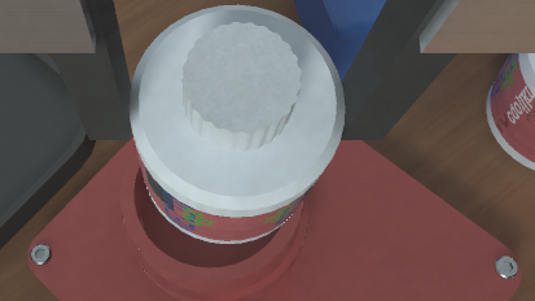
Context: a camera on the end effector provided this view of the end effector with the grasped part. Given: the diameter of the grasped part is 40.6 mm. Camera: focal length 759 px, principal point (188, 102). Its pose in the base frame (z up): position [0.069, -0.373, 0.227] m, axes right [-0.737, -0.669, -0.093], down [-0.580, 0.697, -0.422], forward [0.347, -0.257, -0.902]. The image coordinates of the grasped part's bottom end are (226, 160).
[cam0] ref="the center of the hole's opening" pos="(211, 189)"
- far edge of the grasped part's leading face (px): (214, 90)
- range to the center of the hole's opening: 20.6 cm
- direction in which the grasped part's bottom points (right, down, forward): [0.00, 0.32, 0.95]
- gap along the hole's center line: 2.25 cm
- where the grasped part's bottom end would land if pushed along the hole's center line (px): (230, 190)
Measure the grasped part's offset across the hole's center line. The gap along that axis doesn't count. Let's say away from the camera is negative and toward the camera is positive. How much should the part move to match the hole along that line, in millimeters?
-1.0 mm
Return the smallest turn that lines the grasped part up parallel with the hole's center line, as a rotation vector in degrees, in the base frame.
[1, 8, 0]
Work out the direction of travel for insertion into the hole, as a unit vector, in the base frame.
[0.00, 0.00, -1.00]
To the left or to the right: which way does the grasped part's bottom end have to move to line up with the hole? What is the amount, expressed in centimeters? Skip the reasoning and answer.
0.50 cm left
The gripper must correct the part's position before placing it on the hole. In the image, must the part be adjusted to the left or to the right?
To the left
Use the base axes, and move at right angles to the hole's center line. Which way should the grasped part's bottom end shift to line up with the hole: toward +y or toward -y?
+y
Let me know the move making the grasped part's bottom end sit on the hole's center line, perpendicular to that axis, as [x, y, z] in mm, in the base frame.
[4.0, 3.3, 0.0]
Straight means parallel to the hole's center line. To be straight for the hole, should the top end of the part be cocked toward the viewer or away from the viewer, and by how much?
Away from the viewer, 7°
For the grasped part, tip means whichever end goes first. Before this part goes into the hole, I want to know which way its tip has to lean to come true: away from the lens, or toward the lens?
Toward the lens
